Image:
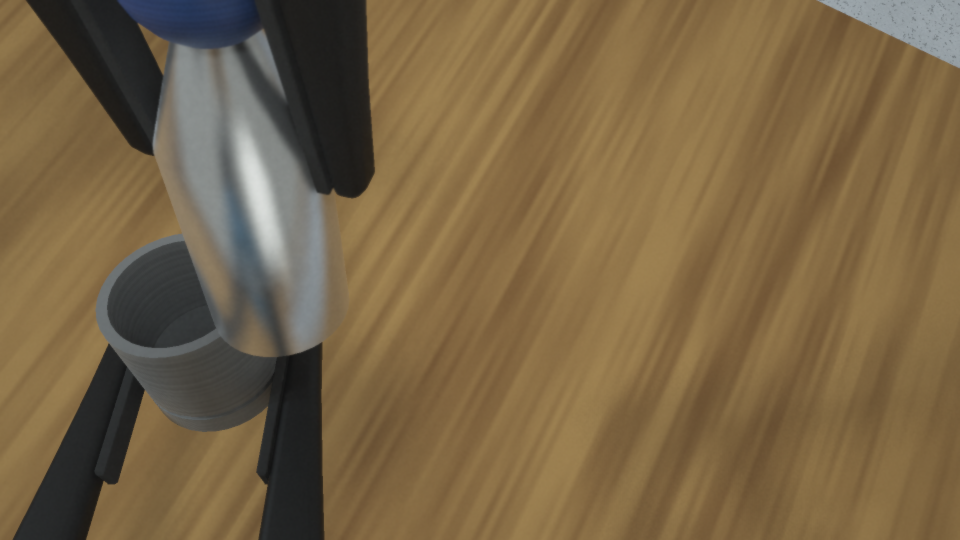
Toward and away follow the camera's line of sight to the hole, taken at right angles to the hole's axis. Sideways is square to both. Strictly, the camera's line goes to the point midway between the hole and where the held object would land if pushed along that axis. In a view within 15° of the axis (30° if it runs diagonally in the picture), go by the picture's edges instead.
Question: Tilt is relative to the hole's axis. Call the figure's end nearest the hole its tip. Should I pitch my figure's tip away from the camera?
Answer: Yes.
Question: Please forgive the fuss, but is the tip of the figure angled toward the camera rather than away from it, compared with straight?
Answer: Yes
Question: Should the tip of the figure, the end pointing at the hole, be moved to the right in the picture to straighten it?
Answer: Yes
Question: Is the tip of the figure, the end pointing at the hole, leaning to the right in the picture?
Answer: No
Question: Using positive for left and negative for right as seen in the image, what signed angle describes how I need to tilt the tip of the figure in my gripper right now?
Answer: -5.3°
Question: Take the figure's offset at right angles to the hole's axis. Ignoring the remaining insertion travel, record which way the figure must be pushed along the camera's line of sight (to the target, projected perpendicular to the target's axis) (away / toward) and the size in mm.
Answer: Away, 11.9 mm
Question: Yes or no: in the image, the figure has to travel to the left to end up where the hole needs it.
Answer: Yes
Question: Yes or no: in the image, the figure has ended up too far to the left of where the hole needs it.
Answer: No
